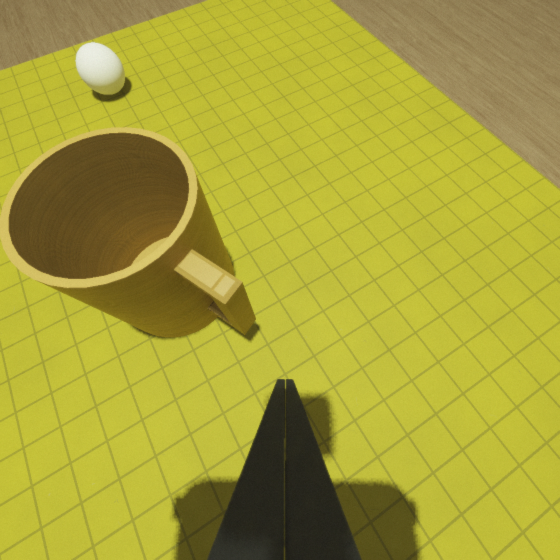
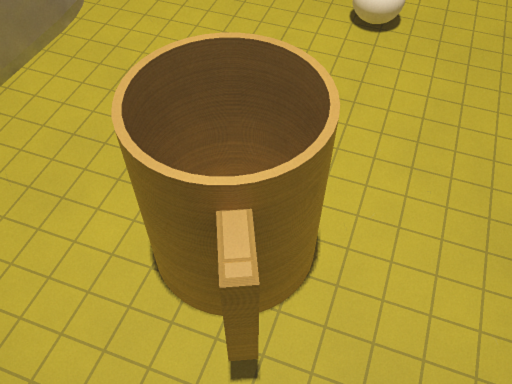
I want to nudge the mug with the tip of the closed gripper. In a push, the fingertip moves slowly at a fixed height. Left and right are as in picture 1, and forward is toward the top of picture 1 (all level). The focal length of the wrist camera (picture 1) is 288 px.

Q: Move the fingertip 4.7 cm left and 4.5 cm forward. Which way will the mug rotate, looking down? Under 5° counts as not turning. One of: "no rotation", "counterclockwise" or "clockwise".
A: no rotation
